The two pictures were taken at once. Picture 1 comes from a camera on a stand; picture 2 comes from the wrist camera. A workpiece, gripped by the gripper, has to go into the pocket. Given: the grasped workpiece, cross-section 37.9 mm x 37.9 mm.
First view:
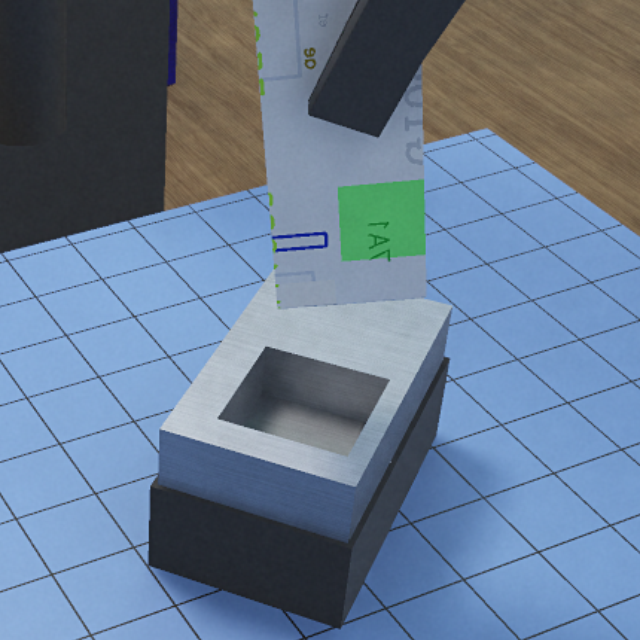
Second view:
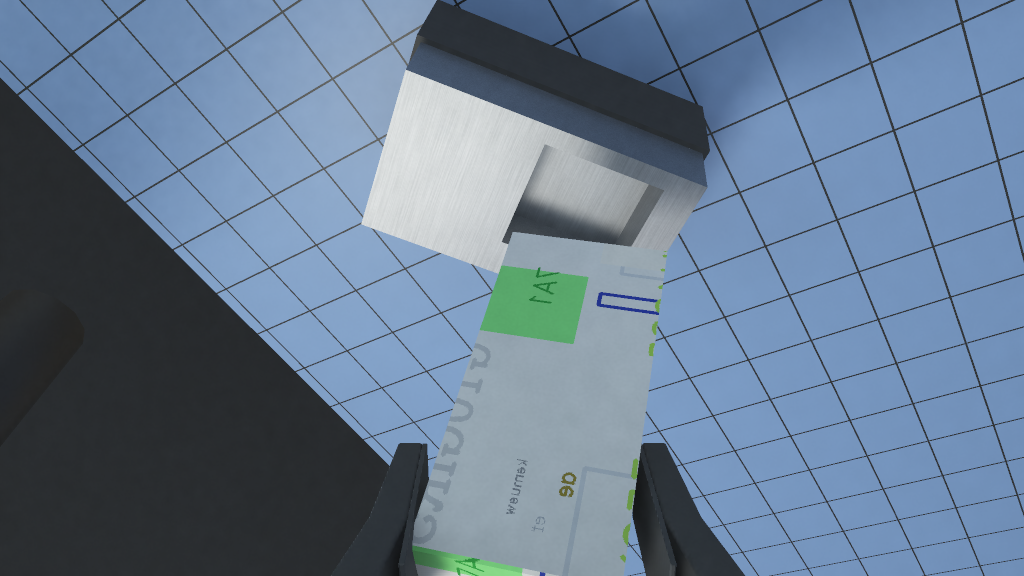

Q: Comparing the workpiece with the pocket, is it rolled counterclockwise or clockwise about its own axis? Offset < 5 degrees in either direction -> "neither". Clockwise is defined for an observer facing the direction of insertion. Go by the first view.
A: counterclockwise
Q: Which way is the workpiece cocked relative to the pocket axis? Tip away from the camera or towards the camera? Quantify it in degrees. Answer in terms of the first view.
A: 6 degrees towards
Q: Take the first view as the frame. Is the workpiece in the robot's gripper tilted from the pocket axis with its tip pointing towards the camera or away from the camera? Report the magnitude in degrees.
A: 6 degrees towards
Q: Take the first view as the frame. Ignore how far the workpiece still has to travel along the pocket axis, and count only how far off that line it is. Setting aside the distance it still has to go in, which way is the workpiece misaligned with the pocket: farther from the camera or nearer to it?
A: Nearer
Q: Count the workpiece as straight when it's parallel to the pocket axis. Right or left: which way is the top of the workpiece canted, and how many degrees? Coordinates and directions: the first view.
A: Left, 9 degrees
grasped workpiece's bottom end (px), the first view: [348, 271]
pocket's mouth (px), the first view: [304, 398]
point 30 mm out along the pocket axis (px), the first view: [313, 313]
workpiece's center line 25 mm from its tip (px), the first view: [343, 185]
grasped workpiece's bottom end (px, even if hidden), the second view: [586, 292]
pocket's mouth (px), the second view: [579, 217]
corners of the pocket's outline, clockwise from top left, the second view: [544, 144], [664, 190], [610, 281], [501, 241]
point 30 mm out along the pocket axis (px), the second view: [574, 275]
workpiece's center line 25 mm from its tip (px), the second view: [570, 367]
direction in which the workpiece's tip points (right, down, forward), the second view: [0.23, -0.72, 0.66]
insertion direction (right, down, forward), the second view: [0.12, -0.62, 0.77]
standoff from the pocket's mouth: 47 mm
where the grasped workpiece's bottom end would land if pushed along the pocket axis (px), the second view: [593, 197]
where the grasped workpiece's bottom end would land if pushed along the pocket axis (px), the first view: [331, 408]
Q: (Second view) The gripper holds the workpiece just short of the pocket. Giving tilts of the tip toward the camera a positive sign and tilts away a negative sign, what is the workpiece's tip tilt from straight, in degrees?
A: +8°
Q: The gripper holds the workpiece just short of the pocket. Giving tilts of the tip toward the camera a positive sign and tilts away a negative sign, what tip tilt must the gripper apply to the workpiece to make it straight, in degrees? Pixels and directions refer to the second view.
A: -8°
